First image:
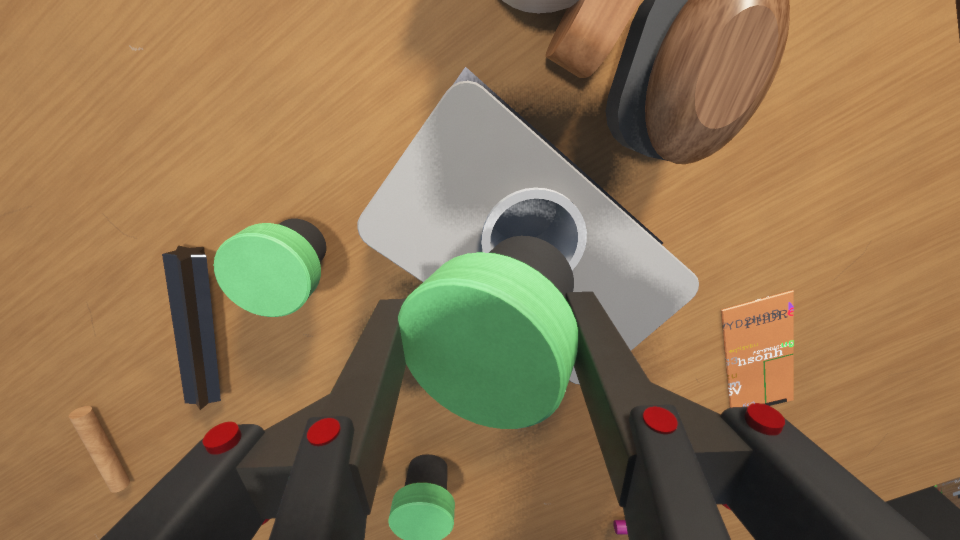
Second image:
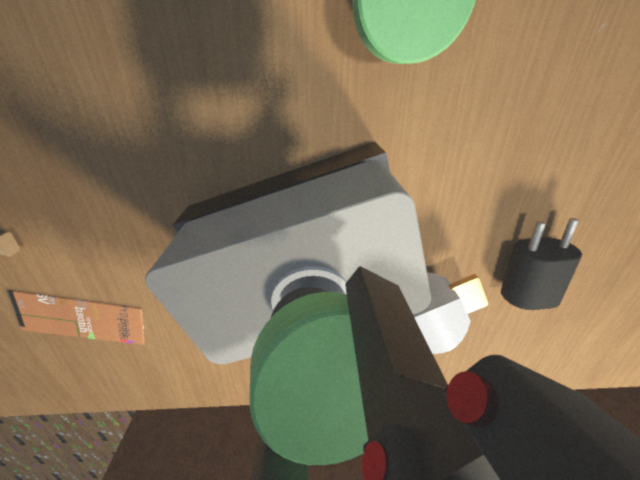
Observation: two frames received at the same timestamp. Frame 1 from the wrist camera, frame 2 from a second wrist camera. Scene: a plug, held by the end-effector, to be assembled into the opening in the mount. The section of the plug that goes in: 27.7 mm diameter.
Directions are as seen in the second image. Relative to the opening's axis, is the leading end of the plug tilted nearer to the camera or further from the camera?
Further
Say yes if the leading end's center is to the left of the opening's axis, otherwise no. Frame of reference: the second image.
Yes
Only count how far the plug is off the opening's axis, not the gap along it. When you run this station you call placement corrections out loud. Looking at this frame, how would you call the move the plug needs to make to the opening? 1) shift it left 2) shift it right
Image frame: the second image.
2
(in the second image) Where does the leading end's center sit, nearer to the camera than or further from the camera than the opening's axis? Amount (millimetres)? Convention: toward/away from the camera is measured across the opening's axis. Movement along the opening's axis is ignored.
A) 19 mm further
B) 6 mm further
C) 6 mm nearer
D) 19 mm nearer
C
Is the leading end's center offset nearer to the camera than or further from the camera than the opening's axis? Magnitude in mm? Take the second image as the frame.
Nearer, 6 mm
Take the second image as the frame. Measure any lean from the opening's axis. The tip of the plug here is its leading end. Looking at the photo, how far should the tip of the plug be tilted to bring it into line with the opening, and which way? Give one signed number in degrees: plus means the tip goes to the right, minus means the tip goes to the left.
10°
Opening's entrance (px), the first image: (534, 241)
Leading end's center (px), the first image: (528, 278)
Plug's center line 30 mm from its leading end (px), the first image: (487, 339)
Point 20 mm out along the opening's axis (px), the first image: (543, 268)
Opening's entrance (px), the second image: (312, 302)
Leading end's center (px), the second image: (307, 322)
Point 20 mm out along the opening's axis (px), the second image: (313, 342)
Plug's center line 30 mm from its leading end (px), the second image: (328, 371)
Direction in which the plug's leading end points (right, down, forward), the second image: [-0.22, -0.14, 0.97]
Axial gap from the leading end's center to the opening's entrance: 16 mm
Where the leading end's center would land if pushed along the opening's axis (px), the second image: (306, 292)
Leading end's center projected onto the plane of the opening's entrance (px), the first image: (522, 255)
